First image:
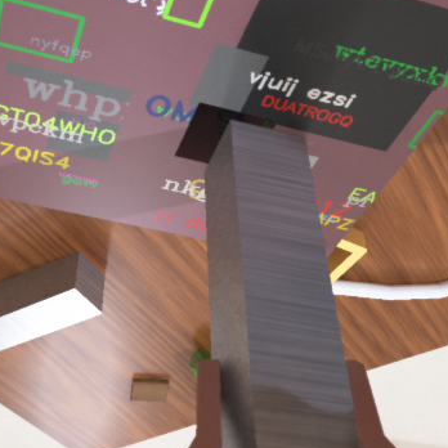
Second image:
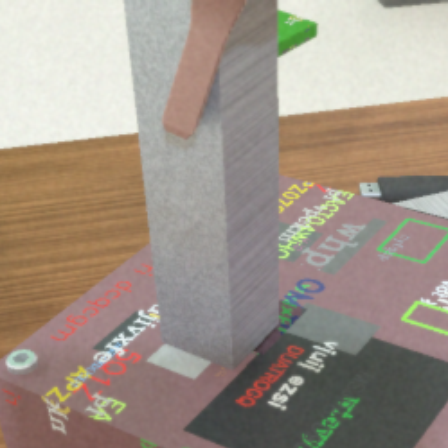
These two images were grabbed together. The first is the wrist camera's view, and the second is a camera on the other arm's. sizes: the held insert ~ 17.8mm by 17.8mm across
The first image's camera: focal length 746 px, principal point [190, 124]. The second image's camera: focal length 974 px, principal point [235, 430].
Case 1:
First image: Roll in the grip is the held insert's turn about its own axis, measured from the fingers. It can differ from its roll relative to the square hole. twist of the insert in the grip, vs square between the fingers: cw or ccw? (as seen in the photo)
cw
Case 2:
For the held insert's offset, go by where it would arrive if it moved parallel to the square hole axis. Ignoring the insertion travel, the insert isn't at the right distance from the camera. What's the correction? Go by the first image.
Bring it closer to the camera.
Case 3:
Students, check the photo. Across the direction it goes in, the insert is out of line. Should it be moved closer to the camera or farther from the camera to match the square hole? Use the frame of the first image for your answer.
Closer
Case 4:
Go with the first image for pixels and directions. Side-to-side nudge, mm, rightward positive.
-6.3 mm
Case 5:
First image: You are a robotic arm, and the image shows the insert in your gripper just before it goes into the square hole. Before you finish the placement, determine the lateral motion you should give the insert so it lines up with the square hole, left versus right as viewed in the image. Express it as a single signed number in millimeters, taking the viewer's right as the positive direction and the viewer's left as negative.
-6.3 mm
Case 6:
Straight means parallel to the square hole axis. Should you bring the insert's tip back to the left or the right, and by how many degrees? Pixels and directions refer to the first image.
The right, 2°
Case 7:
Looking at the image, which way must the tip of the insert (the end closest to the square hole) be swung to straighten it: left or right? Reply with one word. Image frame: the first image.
right
